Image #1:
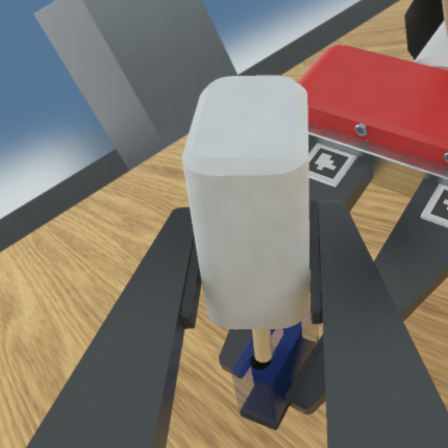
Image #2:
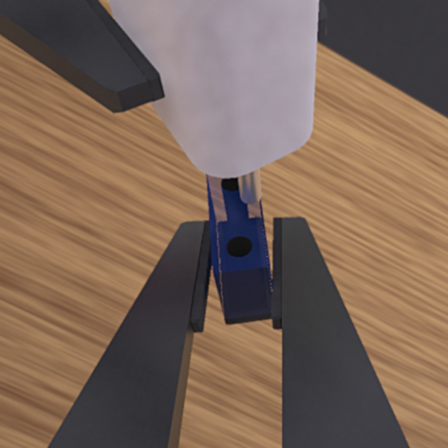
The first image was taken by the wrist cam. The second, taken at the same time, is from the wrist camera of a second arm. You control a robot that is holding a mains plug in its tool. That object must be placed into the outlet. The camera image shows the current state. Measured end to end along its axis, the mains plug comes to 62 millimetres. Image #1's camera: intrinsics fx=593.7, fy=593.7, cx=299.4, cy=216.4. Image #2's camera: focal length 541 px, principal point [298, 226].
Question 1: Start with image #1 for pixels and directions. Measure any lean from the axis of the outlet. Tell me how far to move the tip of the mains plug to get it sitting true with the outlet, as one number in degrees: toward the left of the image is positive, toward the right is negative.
-2°

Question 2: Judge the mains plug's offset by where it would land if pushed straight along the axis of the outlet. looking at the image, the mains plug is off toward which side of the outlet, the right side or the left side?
the left side

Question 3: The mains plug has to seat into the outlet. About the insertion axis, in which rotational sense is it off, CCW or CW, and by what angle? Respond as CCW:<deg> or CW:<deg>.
CCW:25

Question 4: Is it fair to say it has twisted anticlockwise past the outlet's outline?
Yes

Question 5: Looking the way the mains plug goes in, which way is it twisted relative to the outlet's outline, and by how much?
Counterclockwise, 25°

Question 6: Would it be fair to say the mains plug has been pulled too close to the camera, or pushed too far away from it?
pulled

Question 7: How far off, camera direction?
4 mm too close to the camera.

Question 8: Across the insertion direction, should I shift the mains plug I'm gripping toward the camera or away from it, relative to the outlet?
I should shift it away from the camera.

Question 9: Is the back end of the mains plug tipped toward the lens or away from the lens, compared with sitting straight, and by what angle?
Away from the lens, 4°
